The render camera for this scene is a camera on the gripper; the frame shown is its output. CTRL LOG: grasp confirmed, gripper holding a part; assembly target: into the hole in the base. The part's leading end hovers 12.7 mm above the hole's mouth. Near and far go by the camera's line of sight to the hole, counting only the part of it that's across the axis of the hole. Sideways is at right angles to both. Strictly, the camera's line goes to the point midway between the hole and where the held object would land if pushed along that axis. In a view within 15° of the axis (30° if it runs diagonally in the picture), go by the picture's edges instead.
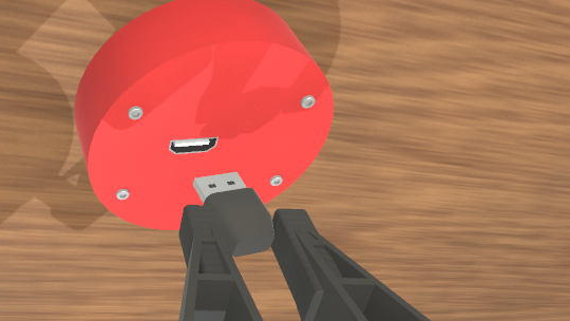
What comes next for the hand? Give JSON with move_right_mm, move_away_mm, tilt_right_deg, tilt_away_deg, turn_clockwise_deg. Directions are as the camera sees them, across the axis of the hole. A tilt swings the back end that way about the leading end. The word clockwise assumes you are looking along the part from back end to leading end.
{"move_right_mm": -1.6, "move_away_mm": -3.6, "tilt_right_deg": -6, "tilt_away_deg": -3, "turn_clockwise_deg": -2}
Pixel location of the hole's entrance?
(192, 145)
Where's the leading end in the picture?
(213, 179)
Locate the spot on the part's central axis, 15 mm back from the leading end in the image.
(235, 216)
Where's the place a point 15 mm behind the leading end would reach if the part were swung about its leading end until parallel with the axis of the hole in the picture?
(230, 217)
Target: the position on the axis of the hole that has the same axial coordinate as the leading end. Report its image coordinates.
(205, 174)
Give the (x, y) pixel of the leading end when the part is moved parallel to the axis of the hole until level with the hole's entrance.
(200, 150)
